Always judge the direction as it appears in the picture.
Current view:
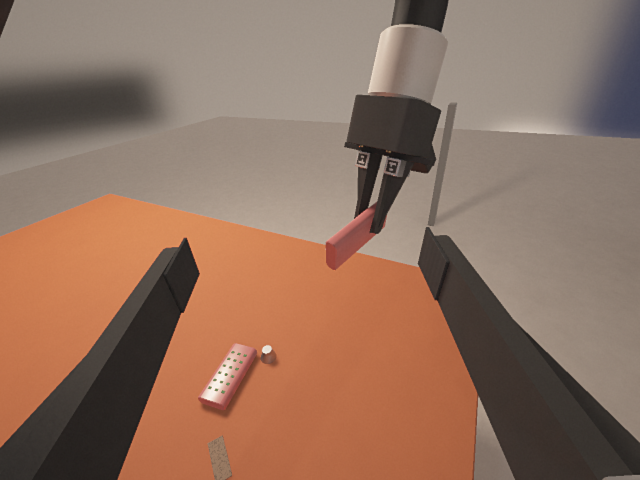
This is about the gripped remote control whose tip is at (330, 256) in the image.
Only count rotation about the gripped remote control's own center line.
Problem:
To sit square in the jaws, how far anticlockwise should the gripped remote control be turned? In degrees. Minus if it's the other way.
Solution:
+10.8
